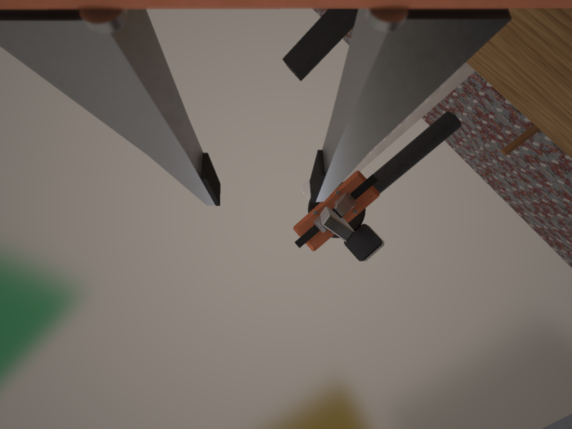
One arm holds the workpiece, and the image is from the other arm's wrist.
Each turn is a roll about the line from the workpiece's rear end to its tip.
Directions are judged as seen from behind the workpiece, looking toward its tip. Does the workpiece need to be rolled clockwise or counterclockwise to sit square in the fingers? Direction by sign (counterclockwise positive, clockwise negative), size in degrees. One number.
12
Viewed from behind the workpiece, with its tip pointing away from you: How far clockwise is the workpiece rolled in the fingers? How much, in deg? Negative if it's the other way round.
12
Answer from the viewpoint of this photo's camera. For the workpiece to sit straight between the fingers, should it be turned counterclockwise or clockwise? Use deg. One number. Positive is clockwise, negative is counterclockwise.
12
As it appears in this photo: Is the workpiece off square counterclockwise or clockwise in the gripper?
counterclockwise
